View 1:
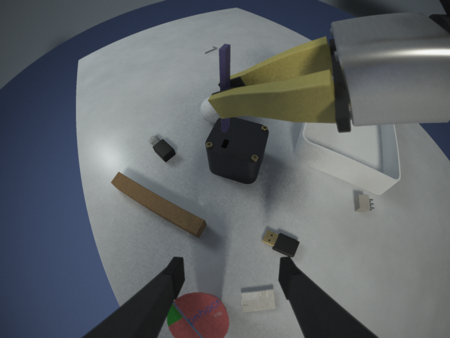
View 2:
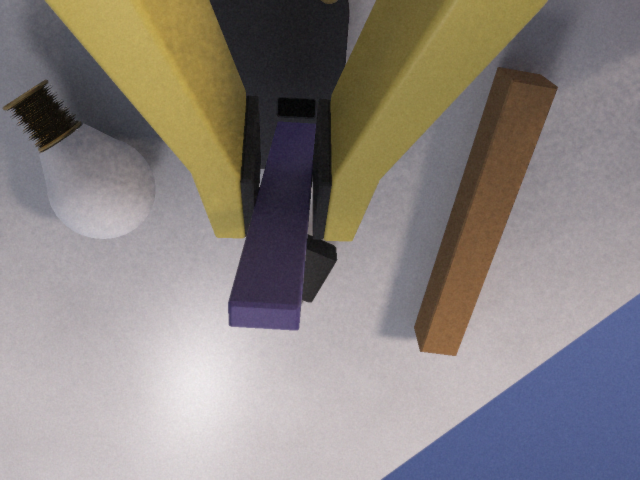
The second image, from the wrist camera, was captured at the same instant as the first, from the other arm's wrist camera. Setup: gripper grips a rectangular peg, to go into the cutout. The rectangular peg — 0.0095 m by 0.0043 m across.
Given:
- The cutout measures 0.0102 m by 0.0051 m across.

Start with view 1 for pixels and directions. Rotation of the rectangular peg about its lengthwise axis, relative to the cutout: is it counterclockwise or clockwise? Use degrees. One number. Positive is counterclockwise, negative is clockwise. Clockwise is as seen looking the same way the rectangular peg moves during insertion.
0

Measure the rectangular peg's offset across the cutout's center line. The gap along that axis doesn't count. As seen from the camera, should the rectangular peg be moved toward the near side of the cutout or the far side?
far

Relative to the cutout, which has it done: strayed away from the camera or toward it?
toward

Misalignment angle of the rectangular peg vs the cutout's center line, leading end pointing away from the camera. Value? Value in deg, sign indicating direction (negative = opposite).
-2
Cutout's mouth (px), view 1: (225, 143)
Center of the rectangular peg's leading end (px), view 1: (225, 128)
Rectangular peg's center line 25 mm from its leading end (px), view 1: (225, 106)
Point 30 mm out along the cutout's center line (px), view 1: (224, 121)
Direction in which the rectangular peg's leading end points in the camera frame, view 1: [0.01, 0.55, 0.84]
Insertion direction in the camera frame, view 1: [0.02, 0.51, 0.86]
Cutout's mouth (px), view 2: (296, 108)
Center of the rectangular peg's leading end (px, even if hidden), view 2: (296, 130)
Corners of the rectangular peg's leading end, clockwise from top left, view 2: (279, 122), (315, 124), (314, 138), (279, 136)
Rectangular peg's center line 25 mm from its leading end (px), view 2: (289, 171)
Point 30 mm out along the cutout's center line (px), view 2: (294, 147)
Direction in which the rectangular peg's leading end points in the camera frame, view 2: [0.02, -0.50, 0.87]
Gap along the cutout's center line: 21.1 mm
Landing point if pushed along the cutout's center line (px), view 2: (298, 104)
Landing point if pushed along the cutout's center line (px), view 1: (226, 144)
